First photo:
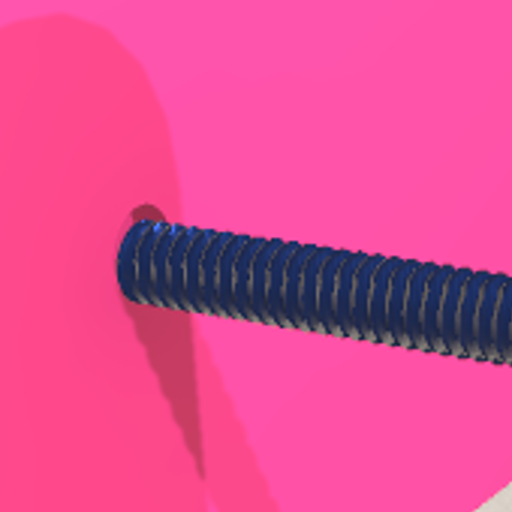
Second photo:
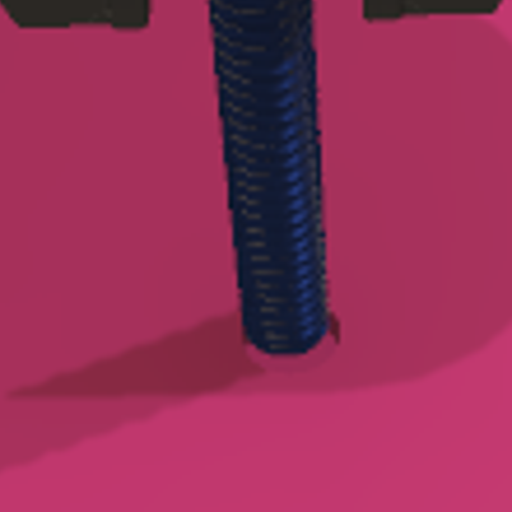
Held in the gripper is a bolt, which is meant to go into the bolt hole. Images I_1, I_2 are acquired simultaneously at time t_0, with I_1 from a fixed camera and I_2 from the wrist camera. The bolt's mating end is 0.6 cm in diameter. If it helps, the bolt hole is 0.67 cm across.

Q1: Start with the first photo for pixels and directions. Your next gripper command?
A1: Shift the bolt 0.6 mm up in the image. Then push it straight in.

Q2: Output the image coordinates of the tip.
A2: (139, 260)

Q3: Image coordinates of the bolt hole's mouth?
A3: (142, 252)

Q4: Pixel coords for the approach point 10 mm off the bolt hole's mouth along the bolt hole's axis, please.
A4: (264, 272)

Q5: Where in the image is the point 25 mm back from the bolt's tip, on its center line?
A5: (457, 312)

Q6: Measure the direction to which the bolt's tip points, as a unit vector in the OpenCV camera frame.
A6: [-0.83, -0.14, 0.53]

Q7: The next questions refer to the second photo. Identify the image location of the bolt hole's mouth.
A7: (291, 333)

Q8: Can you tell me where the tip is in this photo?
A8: (286, 325)

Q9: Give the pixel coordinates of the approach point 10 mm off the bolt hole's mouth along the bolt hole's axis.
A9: (283, 238)

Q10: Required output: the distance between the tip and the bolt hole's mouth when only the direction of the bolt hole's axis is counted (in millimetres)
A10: 0.2 mm

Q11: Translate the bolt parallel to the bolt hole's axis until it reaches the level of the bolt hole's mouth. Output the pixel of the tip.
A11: (286, 326)

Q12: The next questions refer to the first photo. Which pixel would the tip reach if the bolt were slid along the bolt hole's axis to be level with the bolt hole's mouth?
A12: (137, 260)
